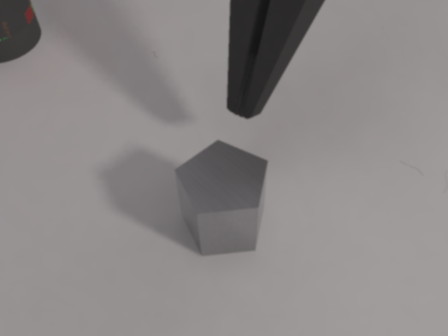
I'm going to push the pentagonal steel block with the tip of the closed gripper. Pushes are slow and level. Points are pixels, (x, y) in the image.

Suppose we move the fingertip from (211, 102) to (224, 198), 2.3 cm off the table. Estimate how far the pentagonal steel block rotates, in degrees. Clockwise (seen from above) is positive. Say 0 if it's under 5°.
0
